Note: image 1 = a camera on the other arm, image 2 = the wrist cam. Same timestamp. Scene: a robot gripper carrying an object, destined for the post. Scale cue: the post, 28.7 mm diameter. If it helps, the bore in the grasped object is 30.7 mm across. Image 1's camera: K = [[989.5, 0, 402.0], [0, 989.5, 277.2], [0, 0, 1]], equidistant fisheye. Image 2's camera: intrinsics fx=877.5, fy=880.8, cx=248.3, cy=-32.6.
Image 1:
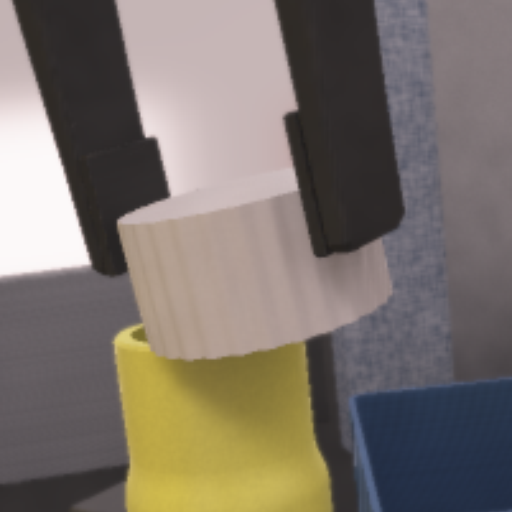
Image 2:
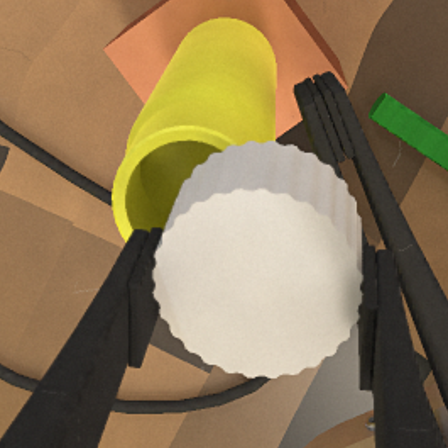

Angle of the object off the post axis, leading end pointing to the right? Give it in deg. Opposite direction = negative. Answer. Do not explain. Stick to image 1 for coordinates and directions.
8

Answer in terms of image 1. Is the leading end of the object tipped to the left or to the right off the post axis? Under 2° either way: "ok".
Right

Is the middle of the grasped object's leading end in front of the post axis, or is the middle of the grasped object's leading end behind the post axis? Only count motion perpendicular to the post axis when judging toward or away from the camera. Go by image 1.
In front

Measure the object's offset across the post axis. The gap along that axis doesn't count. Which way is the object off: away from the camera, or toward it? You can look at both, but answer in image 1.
toward

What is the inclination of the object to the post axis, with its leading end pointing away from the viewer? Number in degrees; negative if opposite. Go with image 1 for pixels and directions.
3

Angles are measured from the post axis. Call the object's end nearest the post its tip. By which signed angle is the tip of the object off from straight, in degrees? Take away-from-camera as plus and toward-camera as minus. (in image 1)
+3°

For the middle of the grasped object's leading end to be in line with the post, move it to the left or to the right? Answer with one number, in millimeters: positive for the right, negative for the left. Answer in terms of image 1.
-9.2

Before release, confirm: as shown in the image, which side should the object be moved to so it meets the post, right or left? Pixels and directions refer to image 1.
Left

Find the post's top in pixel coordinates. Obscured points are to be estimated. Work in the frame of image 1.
(207, 326)

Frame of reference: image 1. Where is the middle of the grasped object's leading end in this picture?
(270, 315)

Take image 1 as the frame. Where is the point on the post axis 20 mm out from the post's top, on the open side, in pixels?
(194, 193)

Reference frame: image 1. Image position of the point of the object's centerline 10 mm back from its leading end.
(253, 246)

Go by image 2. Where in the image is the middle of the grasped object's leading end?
(266, 228)

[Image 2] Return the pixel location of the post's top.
(188, 202)

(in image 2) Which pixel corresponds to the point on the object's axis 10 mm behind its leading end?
(261, 259)

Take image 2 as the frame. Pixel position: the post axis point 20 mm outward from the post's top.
(175, 247)

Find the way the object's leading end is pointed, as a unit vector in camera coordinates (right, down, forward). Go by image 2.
[0.11, -0.23, 0.97]

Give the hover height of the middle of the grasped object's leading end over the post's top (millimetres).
2.8

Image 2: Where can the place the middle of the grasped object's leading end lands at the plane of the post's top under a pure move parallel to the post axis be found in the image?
(266, 222)

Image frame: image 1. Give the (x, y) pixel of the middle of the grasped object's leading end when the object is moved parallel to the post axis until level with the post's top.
(272, 335)

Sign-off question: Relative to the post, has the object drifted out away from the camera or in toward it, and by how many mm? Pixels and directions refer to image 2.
Out away from the camera, 1.5 mm

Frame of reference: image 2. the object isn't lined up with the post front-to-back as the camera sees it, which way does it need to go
forward, toward the camera
